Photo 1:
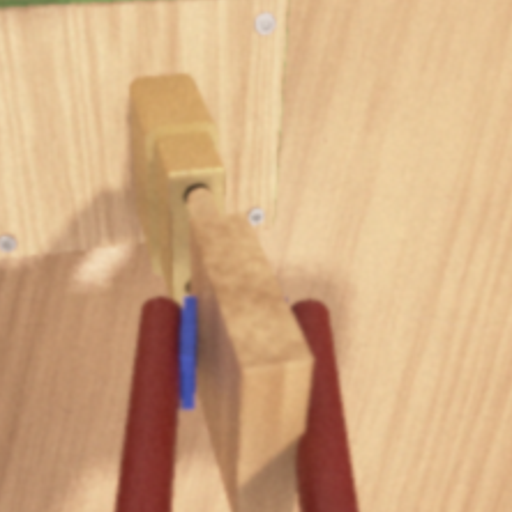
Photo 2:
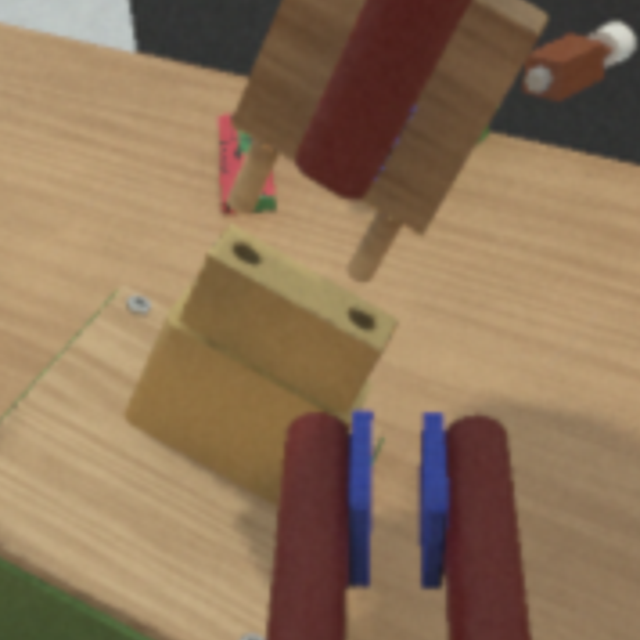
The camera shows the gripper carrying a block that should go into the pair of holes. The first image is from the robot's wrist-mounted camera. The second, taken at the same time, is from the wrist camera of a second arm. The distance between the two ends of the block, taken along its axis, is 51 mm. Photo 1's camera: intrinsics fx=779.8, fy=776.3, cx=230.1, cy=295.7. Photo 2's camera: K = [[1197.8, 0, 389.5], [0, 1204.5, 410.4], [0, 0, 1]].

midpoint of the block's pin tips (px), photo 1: (199, 248)
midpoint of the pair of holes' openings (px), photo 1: (197, 244)
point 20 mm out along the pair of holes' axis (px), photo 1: (219, 305)
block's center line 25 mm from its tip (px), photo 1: (229, 332)
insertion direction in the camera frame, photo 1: [-0.23, -0.61, 0.76]
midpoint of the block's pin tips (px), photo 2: (298, 241)
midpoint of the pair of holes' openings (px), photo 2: (306, 285)
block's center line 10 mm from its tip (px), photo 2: (322, 194)
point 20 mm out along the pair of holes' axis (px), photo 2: (354, 193)
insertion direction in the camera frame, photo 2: [-0.43, 0.68, 0.60]
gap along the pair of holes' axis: 7.6 mm
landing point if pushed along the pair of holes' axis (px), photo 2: (281, 276)
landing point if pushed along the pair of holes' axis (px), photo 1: (192, 226)
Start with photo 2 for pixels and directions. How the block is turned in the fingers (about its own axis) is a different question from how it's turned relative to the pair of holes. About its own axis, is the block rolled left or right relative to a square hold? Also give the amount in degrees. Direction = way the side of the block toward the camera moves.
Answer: 0°
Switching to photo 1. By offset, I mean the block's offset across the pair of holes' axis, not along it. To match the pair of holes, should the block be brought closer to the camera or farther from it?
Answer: Farther
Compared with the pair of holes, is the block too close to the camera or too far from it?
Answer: Too close
